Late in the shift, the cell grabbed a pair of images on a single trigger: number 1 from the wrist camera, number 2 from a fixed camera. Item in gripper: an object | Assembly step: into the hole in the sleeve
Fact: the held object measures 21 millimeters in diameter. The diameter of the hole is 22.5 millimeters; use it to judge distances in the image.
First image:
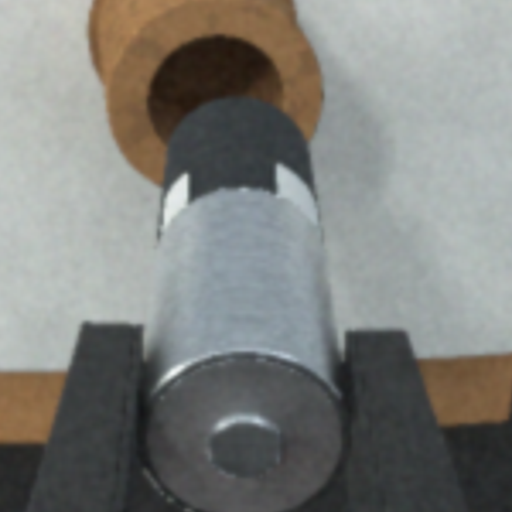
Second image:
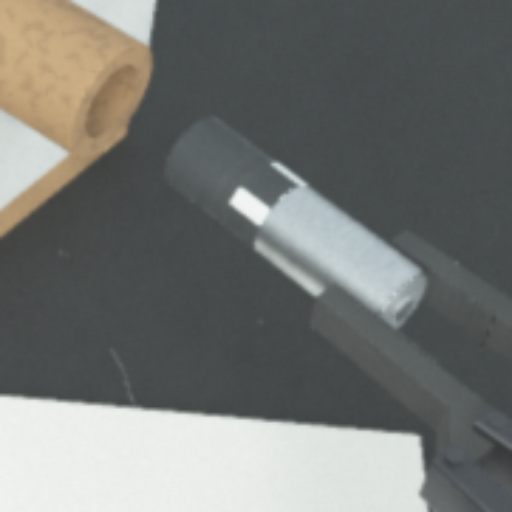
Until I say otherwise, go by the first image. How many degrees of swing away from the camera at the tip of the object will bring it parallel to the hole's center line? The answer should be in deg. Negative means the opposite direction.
-2.7
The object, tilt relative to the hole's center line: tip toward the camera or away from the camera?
away
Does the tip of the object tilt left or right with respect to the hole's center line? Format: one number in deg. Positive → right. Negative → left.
+6.6
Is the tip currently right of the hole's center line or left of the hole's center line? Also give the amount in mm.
right, 0.1 mm
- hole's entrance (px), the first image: (216, 100)
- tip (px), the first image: (237, 164)
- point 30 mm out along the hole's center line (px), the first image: (240, 174)
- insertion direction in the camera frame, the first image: [-0.13, -0.29, 0.95]
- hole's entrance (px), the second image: (111, 101)
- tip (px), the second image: (191, 149)
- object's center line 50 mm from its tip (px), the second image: (337, 260)
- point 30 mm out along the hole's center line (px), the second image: (201, 156)
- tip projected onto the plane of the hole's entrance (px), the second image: (111, 100)
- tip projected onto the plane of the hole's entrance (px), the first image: (216, 99)
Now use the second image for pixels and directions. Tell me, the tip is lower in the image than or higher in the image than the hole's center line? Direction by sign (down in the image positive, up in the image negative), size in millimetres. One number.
-0.2
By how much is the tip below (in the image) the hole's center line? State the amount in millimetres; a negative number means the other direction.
-0.2
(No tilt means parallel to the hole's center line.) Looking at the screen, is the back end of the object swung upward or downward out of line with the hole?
downward
